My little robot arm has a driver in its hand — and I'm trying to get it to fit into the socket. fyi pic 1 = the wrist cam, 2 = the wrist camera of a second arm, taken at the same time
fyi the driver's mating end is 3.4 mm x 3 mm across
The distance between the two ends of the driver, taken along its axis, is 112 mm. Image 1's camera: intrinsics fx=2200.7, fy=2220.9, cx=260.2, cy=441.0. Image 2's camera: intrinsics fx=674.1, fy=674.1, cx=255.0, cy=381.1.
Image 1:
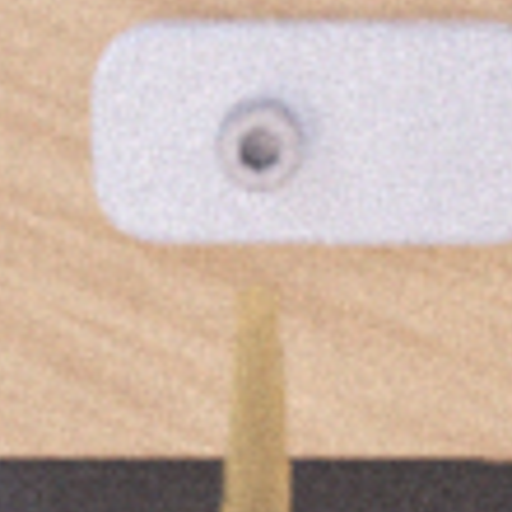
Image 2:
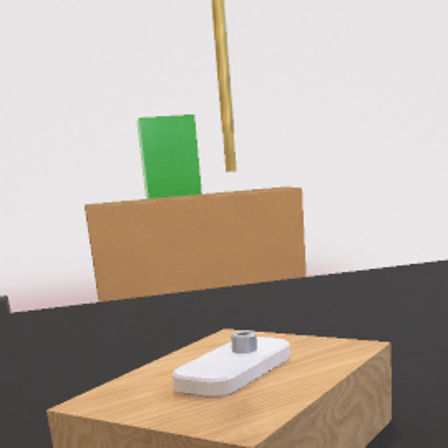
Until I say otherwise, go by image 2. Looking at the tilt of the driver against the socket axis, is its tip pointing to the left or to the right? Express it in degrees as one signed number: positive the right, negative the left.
0
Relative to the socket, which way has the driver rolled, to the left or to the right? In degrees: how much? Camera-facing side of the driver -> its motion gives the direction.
Hard to tell from this view: probably between 17° left and 12° right. I'd look again from closer, or from another side.
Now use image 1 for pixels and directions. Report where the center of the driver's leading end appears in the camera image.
[257, 305]
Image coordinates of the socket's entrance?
[259, 151]
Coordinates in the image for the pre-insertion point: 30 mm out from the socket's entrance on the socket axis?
[259, 243]
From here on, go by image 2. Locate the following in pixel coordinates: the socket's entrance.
[243, 333]
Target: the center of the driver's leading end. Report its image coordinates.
[231, 171]
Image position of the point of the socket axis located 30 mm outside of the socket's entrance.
[235, 231]
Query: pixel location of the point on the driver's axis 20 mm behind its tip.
[225, 93]
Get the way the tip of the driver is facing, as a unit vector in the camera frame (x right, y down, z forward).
[0.07, 0.94, 0.32]
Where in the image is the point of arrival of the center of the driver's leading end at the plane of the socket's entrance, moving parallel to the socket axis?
[244, 333]
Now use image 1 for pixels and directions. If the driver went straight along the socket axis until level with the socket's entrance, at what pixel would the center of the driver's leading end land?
[258, 149]
